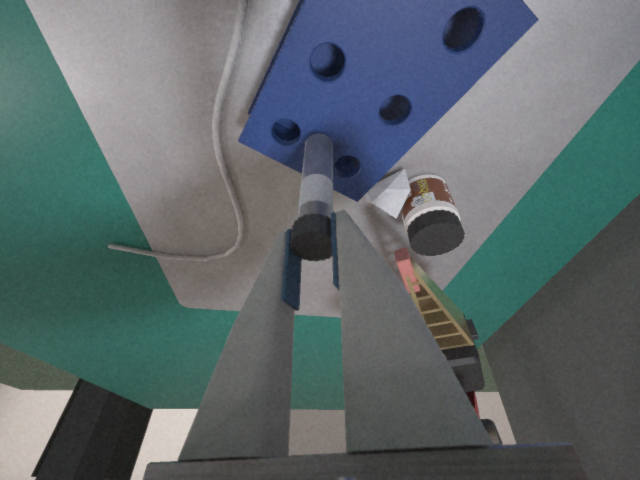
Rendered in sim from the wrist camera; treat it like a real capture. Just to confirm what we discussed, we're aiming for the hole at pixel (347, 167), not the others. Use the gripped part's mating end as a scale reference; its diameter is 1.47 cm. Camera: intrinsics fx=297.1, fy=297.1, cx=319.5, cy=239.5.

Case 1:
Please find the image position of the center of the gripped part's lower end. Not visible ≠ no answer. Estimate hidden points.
(318, 145)
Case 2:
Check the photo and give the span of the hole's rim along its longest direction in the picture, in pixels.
27 px
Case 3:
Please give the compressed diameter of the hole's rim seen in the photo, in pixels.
22 px
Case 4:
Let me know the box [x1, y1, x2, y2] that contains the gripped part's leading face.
[306, 133, 331, 155]
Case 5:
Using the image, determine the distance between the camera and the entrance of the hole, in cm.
17.9 cm
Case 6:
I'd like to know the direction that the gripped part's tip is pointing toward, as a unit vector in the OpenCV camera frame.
[0.02, -0.76, 0.65]
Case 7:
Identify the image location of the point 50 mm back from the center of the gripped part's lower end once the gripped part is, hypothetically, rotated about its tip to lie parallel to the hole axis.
(317, 211)
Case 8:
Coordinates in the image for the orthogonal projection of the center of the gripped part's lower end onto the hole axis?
(347, 171)
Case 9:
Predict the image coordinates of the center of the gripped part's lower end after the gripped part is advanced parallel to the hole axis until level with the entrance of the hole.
(319, 141)
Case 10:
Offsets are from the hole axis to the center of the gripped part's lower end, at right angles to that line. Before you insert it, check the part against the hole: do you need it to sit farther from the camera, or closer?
Farther
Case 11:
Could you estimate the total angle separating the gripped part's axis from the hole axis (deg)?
1 deg
